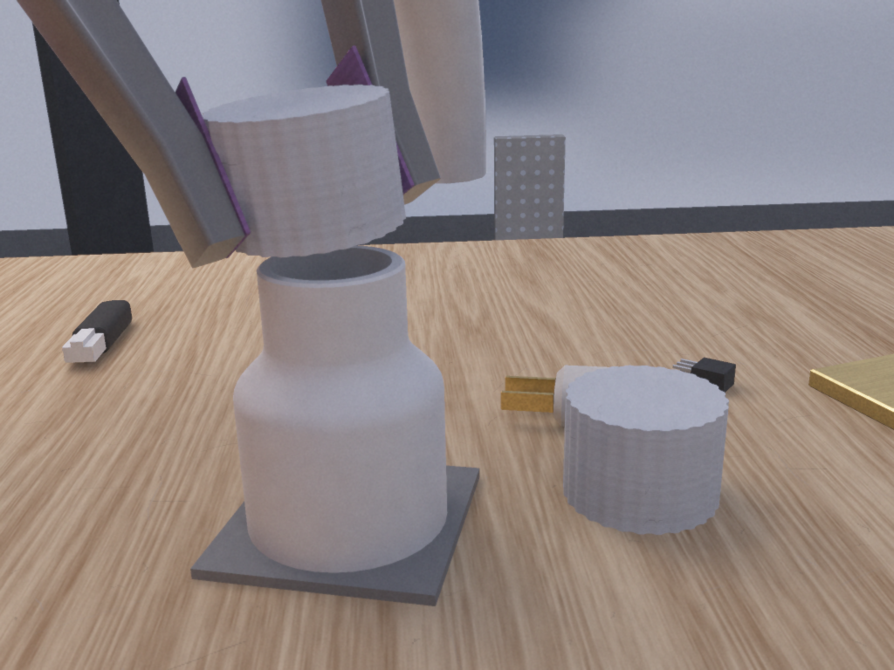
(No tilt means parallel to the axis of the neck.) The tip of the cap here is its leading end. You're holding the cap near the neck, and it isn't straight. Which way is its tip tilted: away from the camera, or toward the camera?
away
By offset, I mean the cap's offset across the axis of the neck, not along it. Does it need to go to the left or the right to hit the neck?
right
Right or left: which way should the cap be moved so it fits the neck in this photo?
right
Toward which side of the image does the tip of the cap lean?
Right
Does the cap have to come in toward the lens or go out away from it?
in
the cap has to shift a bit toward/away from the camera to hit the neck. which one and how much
toward, 5 mm
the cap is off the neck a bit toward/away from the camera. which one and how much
away, 5 mm
